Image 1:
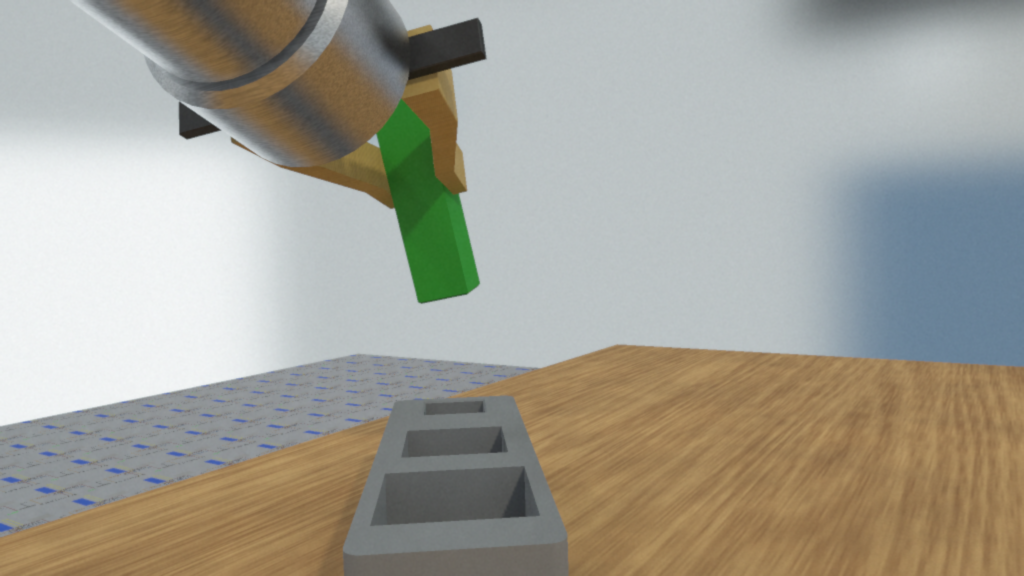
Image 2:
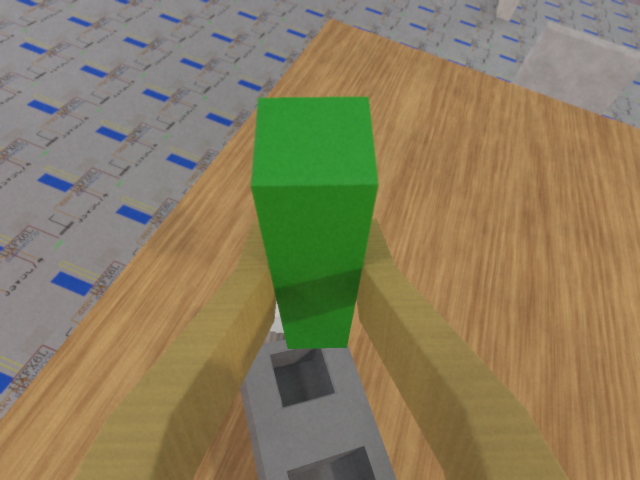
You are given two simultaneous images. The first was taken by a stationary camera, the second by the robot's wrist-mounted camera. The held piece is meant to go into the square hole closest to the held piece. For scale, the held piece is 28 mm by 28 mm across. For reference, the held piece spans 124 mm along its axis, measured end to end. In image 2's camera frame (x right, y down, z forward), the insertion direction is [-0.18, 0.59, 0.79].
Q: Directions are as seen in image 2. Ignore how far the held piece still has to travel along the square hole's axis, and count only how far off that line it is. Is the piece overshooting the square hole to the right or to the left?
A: left
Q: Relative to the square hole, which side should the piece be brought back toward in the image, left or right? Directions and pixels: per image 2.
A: Right
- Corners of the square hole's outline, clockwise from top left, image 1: (425, 401), (482, 399), (485, 411), (423, 414)
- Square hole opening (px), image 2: (302, 373)
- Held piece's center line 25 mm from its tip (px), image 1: (439, 249)
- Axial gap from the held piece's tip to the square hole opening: 60.0 mm
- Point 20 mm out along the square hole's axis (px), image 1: (453, 369)
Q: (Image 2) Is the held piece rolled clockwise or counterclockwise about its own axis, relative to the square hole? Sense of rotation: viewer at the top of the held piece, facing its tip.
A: Clockwise
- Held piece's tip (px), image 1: (450, 294)
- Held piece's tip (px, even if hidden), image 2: (316, 320)
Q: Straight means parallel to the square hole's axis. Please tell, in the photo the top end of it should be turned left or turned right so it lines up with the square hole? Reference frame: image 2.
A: right
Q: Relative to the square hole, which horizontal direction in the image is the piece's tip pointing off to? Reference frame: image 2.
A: Right
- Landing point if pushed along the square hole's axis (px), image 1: (454, 404)
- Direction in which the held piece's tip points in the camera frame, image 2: [0.00, 0.51, 0.86]
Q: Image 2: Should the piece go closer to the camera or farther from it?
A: Closer
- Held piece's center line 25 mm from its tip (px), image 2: (316, 301)
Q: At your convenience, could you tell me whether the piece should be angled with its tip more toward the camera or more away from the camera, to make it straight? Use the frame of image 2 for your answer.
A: Toward
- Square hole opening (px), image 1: (454, 406)
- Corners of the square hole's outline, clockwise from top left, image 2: (269, 354), (319, 342), (335, 392), (283, 406)
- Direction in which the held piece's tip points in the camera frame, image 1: [0.22, 0.97, 0.13]
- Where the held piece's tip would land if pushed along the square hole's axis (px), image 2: (299, 365)
